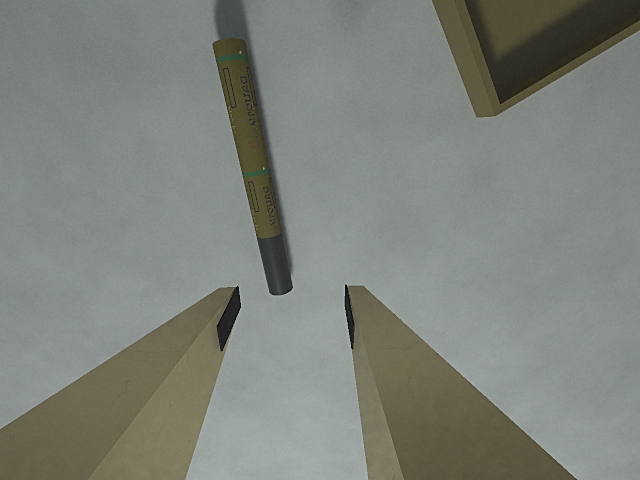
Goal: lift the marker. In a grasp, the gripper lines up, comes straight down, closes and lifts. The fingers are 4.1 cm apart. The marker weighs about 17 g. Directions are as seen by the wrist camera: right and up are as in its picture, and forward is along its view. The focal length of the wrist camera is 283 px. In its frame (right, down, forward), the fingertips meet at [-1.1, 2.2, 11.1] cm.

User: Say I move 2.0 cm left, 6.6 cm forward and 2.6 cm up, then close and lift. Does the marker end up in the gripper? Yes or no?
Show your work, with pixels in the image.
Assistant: Open fingertips: [237, 233] and [303, 233]
Their height above the table: 0.7 cm
Way in: clear.
The fingers overlap it by 0.9 cm from their tips.
Width at the pads: 1.6 cm
Once gripped, the pads press on it about 5° from head-on.
Weight: about 17 g
Center of mass: [259, 185], 3.0 cm horizontally from the middle of where it's gripped
The pads can hold that.
Answer: Yes
